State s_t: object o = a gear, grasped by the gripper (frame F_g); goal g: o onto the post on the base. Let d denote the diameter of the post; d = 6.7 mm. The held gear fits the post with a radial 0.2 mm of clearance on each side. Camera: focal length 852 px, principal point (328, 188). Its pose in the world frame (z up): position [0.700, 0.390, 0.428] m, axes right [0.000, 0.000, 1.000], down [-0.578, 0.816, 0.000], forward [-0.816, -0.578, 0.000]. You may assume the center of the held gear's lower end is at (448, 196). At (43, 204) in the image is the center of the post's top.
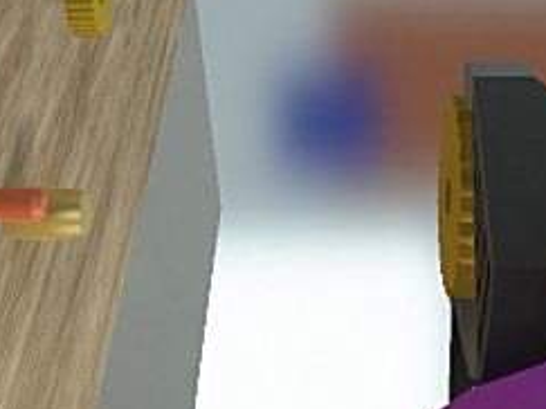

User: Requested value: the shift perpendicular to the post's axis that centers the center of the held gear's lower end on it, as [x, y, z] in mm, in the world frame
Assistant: [-3.0, -0.1, 0.0]
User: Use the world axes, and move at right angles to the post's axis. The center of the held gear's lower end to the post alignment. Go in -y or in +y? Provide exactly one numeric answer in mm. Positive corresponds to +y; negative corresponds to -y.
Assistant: -0.1
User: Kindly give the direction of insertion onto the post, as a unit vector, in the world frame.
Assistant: [0.00, 0.00, -1.00]
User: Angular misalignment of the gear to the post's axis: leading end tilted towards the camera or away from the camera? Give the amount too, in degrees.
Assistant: Away, 1°
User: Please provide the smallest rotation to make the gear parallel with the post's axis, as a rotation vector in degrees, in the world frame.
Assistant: [1, -1, 0]
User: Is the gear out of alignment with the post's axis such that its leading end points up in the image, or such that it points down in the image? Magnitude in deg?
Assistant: Up, 1°
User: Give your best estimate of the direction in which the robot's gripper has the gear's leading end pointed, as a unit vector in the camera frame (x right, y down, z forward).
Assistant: [-1.00, -0.01, 0.02]
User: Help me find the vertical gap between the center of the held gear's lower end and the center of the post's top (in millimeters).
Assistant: 81.6 mm
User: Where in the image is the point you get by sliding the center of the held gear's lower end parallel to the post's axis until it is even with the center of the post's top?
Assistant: (39, 196)
